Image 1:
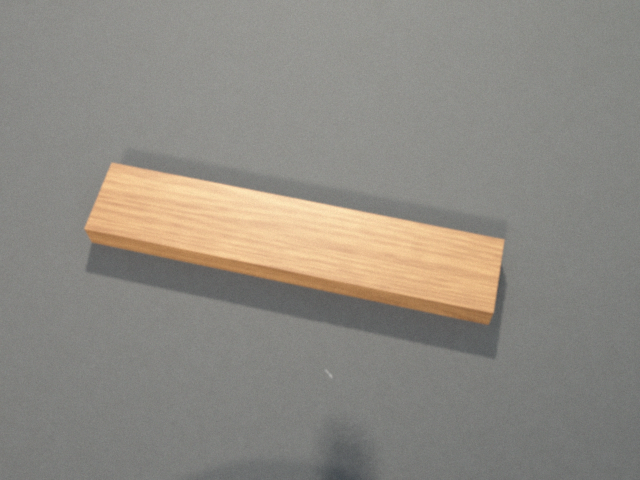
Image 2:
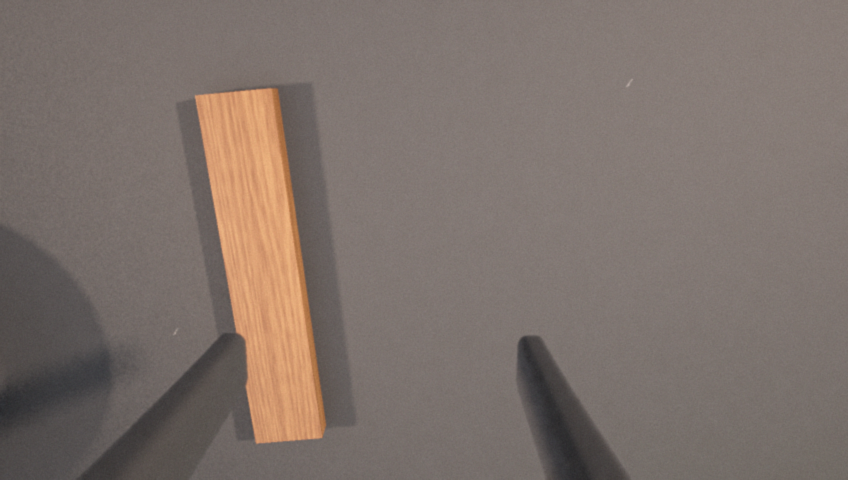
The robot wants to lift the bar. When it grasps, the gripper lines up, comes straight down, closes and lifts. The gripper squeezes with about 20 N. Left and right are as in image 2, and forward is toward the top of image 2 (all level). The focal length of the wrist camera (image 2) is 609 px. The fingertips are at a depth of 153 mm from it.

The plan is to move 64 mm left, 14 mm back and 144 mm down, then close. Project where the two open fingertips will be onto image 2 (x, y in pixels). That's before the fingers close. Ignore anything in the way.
(200, 259) and (340, 260)

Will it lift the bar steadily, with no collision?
Yes

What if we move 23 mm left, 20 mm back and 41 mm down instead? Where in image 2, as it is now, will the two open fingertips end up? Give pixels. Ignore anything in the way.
(216, 362) and (425, 364)

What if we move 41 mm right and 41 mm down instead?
(412, 304) and (627, 306)

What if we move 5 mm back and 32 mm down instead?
(277, 331) and (500, 333)

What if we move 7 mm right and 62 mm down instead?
(317, 284) and (511, 286)

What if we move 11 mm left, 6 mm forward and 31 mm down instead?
(239, 297) and (467, 299)

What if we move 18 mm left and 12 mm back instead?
(179, 402) and (444, 405)
